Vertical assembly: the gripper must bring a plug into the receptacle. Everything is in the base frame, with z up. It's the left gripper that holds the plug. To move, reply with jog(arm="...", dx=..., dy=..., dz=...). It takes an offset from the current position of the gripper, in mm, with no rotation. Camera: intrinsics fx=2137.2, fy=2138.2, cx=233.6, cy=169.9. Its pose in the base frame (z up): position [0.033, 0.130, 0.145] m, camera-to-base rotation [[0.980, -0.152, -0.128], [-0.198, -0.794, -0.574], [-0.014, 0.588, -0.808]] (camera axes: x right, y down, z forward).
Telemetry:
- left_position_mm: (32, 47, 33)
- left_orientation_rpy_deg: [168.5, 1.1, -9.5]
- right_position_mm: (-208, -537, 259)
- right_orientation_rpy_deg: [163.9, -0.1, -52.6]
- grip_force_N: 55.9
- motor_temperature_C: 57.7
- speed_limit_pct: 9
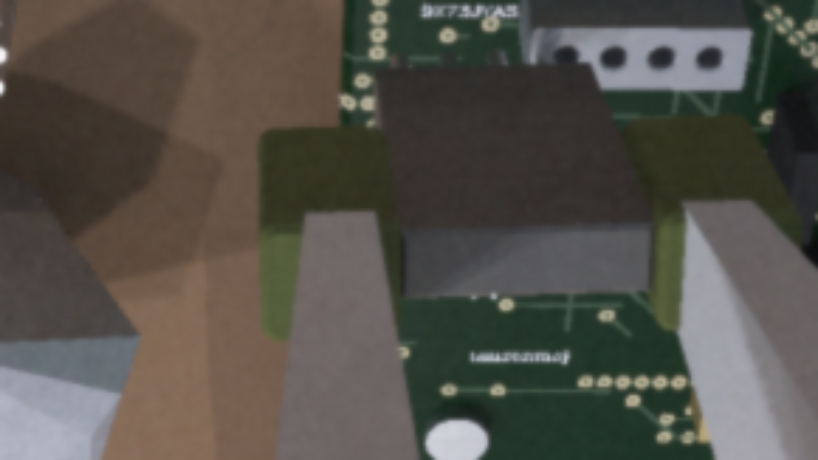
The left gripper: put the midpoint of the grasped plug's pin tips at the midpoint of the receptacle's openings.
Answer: jog(arm="left", dx=12, dy=-3, dz=0)
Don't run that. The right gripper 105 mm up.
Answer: jog(arm="right", dx=0, dy=0, dz=105)
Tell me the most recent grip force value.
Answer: 55.9 N
